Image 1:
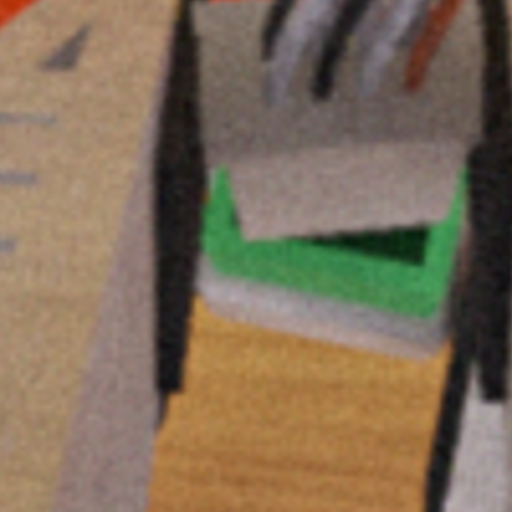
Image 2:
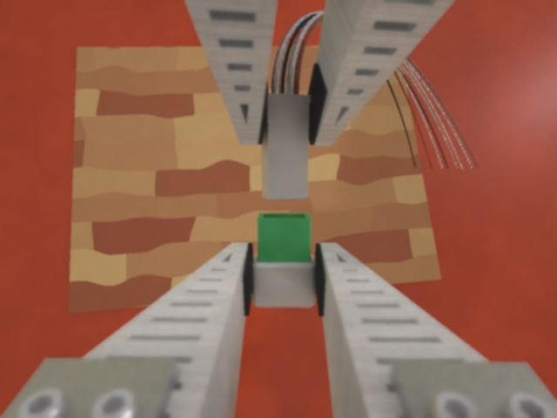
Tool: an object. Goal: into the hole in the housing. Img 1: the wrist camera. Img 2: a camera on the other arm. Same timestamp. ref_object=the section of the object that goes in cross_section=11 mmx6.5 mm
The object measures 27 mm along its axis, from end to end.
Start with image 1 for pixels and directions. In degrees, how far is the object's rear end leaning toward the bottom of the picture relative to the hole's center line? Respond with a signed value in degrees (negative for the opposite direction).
0
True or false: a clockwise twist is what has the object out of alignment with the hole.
False
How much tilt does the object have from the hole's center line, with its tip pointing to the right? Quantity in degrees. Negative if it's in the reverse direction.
0
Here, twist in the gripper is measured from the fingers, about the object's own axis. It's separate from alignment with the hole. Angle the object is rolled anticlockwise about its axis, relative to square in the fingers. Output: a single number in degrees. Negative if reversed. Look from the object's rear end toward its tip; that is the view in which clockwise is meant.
7
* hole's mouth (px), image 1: (338, 188)
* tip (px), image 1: (340, 172)
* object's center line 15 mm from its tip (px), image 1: (340, 120)
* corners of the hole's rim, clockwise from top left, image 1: (255, 109), (447, 150), (423, 268), (228, 226)
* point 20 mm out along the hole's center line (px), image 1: (338, 121)
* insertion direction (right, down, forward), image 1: [-0.01, 0.33, 0.94]
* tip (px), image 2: (284, 198)
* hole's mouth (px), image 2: (284, 215)
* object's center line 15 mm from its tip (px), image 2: (284, 142)
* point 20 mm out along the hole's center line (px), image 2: (284, 141)
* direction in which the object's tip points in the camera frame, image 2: [0.00, 0.99, 0.15]
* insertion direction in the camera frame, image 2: [0.00, 0.99, 0.15]
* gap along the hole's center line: 4.7 mm
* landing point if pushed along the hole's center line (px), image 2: (284, 215)
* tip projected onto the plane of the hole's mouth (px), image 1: (339, 186)
